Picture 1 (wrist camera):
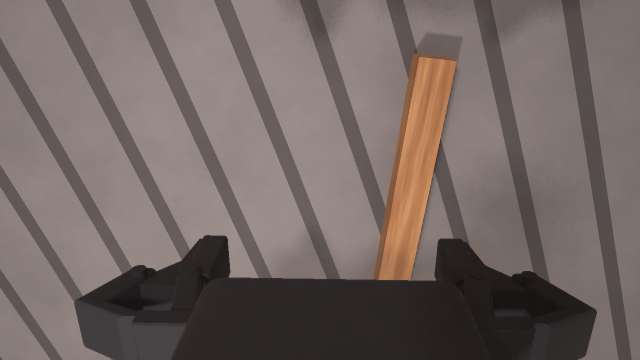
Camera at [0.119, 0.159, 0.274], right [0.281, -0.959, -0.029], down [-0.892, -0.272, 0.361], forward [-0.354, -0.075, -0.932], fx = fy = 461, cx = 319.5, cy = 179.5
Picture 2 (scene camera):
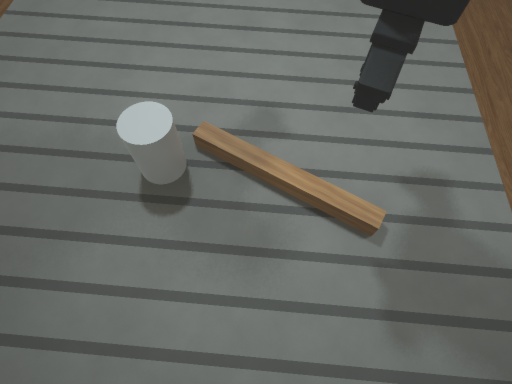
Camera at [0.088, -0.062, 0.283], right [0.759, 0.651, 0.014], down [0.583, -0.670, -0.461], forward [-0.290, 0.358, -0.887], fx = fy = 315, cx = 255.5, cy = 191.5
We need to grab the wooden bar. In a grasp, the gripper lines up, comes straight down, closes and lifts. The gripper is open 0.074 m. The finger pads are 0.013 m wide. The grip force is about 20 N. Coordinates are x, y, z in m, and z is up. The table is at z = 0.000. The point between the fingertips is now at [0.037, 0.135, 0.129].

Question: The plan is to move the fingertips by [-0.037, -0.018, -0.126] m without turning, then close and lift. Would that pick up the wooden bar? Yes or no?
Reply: No
